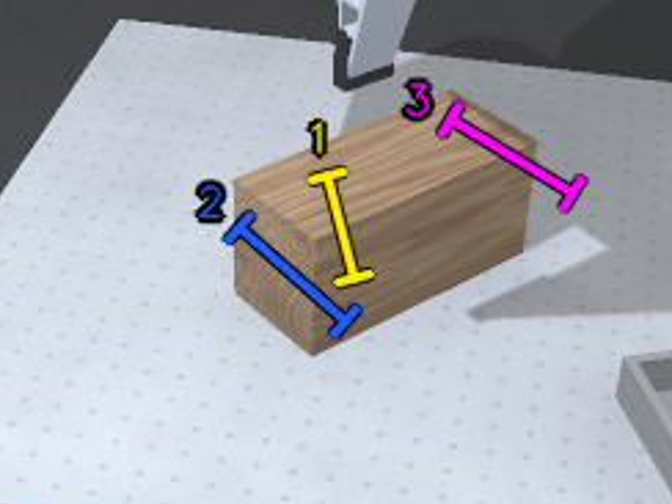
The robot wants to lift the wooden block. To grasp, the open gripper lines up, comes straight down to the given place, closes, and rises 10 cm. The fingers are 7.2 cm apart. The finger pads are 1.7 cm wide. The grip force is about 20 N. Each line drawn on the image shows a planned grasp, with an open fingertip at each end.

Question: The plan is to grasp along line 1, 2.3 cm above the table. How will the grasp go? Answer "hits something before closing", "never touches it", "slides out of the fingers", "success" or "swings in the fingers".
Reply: hits something before closing
